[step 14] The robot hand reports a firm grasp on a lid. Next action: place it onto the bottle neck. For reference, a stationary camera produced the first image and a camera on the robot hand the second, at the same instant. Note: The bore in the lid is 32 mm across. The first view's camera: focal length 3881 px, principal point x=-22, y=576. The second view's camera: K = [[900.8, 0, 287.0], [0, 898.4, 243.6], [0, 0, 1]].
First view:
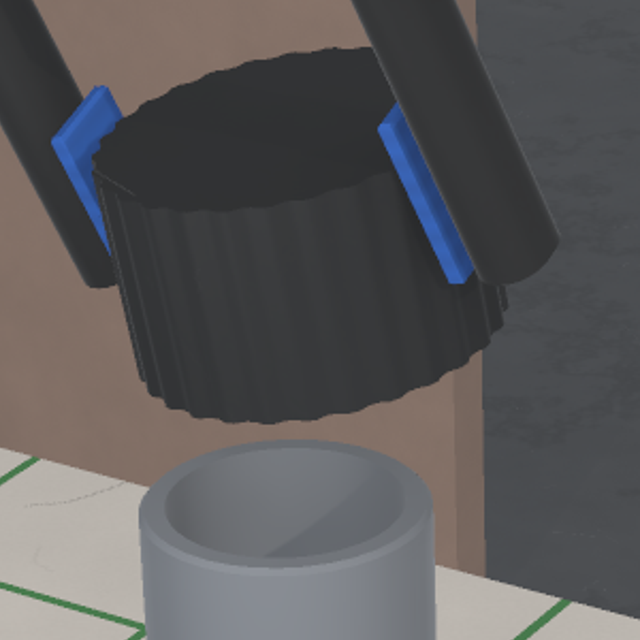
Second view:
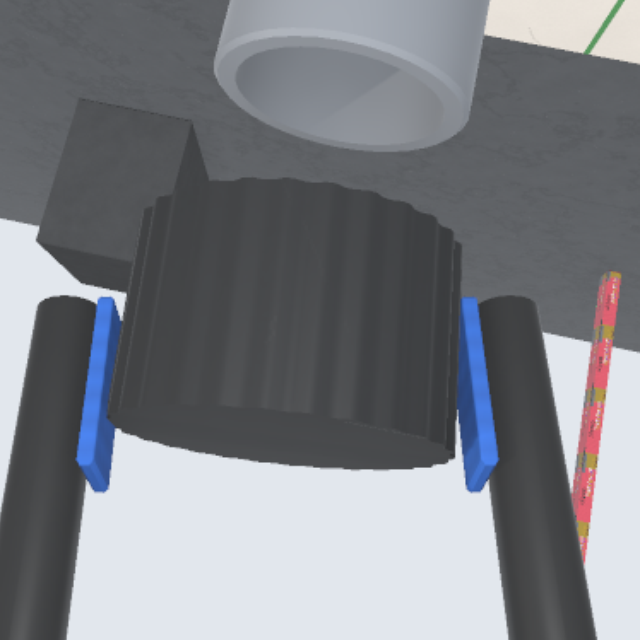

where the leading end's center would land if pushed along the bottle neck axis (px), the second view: x=328, y=120
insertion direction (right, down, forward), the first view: [0.08, 0.88, 0.47]
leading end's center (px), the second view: x=299, y=247
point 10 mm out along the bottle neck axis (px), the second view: x=321, y=180

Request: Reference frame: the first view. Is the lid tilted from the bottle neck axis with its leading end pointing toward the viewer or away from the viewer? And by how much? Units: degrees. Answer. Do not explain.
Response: away, 1°

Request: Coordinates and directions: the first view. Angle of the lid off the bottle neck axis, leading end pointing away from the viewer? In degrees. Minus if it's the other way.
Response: +1
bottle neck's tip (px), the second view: x=338, y=100
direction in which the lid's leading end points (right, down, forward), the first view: [0.22, 0.86, 0.47]
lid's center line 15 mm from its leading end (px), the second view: x=286, y=371
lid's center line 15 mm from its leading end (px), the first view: x=294, y=199
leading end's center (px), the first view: x=321, y=333
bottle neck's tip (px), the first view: x=284, y=501
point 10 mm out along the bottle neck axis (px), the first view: x=281, y=413
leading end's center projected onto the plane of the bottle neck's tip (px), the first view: x=327, y=479

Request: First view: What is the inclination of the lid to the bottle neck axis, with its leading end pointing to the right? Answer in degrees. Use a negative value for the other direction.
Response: +9

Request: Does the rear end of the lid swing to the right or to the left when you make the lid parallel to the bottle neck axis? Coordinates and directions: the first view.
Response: right

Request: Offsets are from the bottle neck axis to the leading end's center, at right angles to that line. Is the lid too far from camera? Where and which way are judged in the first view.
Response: Yes

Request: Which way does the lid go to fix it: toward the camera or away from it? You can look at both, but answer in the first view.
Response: Toward the camera, 4.6 mm.
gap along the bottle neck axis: 16.5 mm

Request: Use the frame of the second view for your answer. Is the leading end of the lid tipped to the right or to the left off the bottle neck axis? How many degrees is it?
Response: left, 6°

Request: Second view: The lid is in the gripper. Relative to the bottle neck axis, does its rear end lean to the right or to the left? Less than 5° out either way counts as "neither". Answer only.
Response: right
